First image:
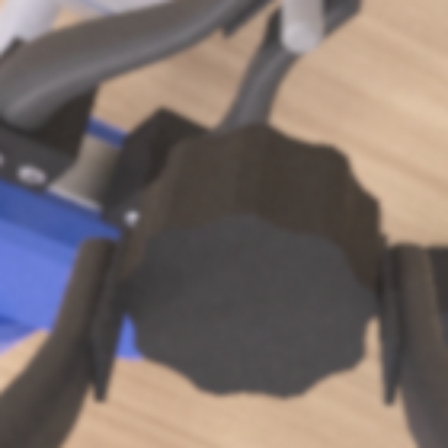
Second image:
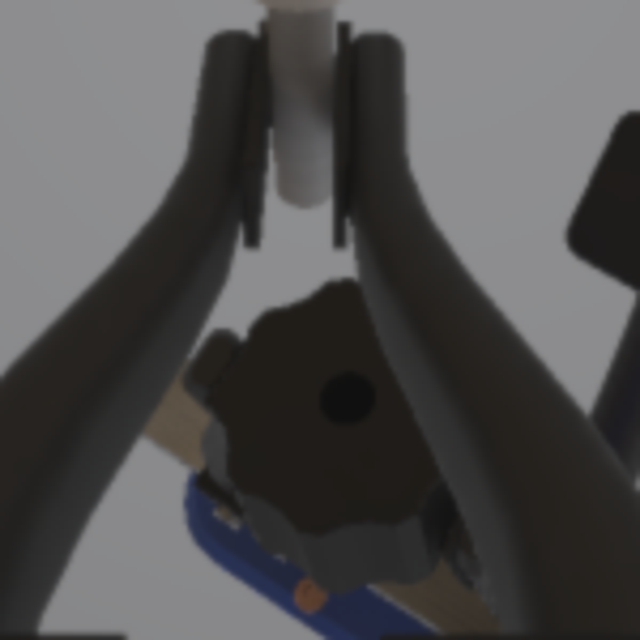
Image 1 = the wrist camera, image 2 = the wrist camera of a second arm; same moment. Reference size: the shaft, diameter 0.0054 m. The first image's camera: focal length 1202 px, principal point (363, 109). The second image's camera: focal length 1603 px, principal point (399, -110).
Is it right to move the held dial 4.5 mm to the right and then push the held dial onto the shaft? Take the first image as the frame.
No. Swing the held dial's back end 5 degrees to the right and 7 degrees further from the camera, pivoting on its leading end. Then make that move, and guide it straight on.
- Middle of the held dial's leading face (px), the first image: (262, 217)
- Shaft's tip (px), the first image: (302, 41)
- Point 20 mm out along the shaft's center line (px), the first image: (302, 147)
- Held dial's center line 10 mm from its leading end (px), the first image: (252, 279)
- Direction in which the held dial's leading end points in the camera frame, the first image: [0.04, -0.59, 0.81]
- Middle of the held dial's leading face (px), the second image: (347, 398)
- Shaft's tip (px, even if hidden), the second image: (306, 188)
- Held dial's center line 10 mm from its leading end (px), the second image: (360, 442)
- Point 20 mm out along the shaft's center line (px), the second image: (309, 313)
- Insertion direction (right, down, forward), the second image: [0.02, -0.73, -0.68]
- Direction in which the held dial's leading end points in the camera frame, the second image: [-0.11, -0.69, -0.72]
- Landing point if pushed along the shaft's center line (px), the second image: (348, 213)
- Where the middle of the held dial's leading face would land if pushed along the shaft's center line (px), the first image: (268, 41)
